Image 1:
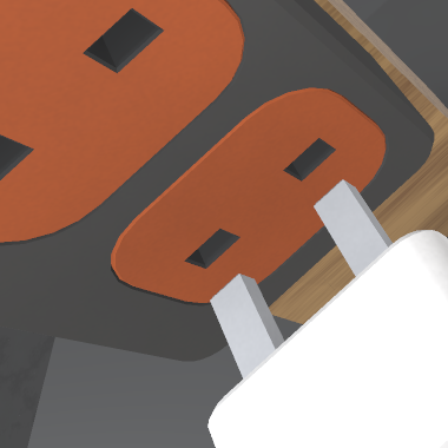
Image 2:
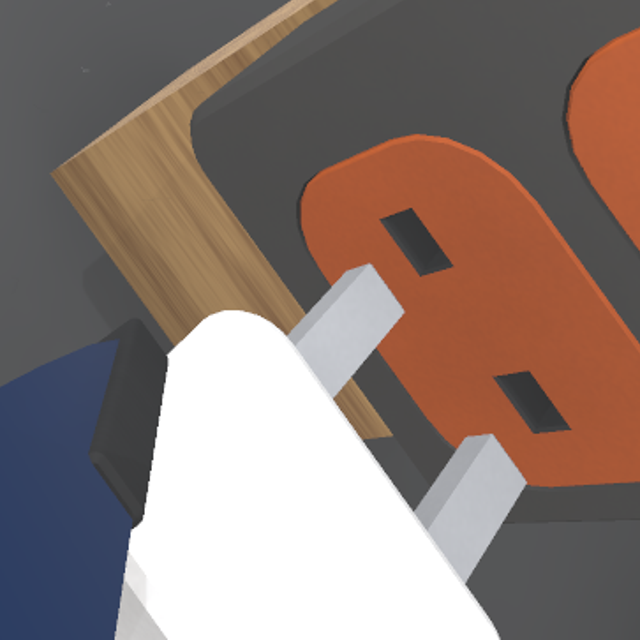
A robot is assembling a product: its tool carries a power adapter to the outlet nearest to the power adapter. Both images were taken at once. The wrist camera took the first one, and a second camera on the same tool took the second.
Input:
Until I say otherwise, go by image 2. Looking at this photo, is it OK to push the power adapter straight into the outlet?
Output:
Yes. It's lined up and straight, so guide it straight in.
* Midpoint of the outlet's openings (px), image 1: [261, 204]
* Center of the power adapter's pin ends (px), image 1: [282, 240]
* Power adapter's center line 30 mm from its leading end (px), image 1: [374, 410]
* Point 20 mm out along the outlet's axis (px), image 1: [314, 300]
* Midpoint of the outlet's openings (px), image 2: [473, 322]
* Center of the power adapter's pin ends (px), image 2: [437, 372]
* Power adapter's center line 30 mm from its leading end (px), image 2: [271, 593]
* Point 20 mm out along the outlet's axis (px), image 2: [378, 449]
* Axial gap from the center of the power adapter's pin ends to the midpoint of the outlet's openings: 8.2 mm
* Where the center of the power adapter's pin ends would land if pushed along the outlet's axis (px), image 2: [474, 323]
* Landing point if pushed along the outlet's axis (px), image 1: [261, 203]
